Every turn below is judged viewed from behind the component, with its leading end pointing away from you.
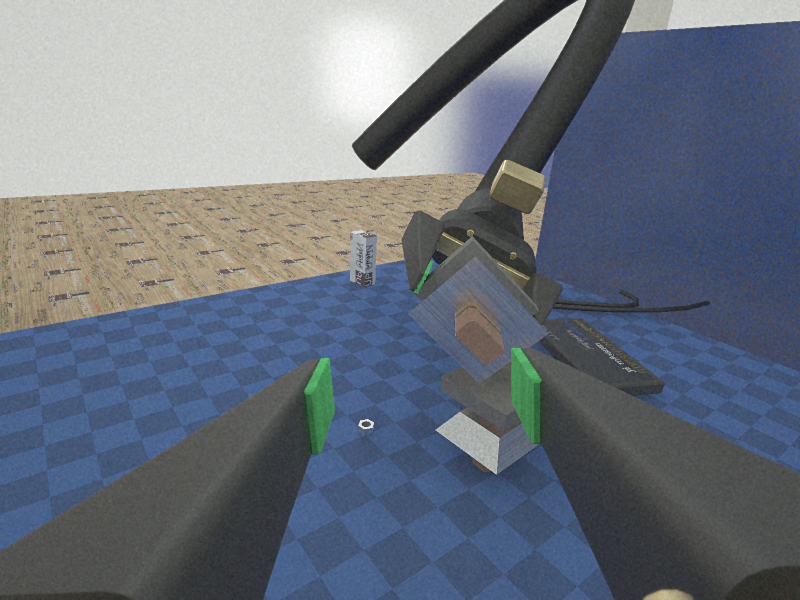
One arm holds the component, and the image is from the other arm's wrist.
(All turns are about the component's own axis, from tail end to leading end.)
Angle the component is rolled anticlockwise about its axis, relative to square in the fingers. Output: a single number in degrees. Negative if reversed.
19.8
